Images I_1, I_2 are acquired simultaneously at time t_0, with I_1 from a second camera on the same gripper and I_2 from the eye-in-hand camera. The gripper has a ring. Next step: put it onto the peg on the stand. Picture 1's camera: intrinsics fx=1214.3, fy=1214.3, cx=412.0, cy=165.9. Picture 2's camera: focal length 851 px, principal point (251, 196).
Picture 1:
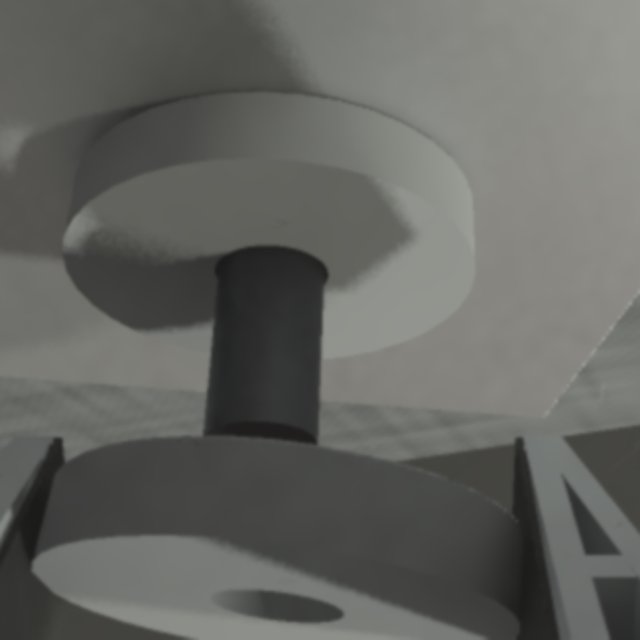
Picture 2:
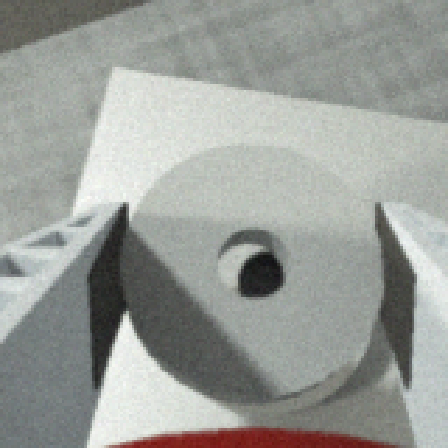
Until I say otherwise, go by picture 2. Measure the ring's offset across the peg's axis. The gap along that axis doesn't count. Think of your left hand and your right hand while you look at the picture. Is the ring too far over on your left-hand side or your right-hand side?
It's too far over on the left-hand side.
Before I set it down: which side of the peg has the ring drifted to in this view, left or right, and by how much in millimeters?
Left, 3.6 millimeters
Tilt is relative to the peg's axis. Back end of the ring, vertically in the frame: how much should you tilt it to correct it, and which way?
2°, down
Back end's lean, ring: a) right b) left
a
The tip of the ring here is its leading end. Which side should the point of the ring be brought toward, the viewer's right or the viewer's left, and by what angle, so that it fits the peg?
The viewer's right, 6°
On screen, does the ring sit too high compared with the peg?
No
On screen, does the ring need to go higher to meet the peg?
Yes
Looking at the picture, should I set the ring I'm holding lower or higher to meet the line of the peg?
higher
